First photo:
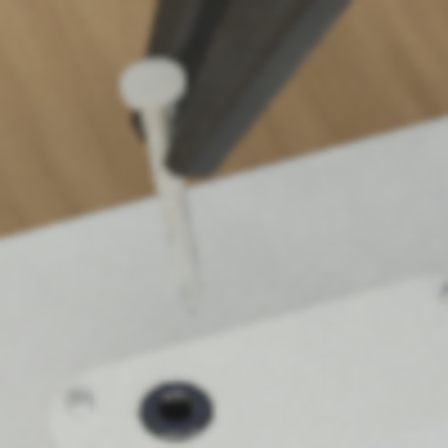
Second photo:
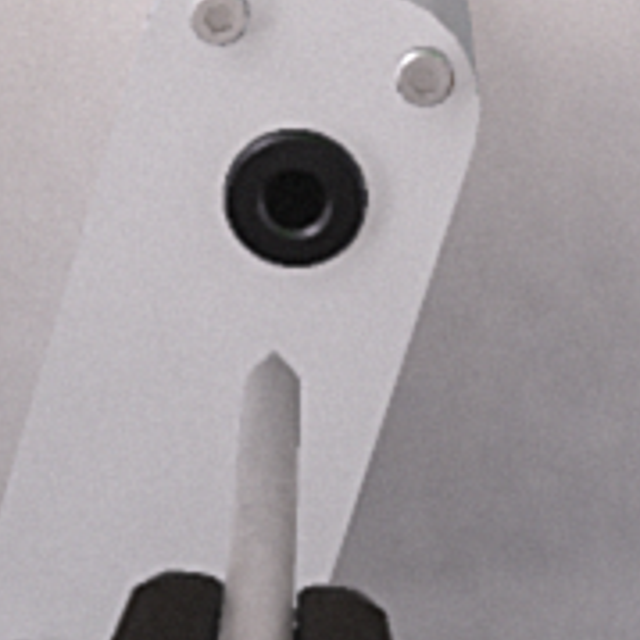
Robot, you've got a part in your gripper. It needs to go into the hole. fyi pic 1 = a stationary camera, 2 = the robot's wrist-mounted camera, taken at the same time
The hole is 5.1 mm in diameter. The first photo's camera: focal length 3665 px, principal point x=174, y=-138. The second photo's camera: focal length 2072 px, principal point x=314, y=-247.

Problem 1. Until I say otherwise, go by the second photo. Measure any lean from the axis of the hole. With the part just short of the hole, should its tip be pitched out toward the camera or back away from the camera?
Out toward the camera
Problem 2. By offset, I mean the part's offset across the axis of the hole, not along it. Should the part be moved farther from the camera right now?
No
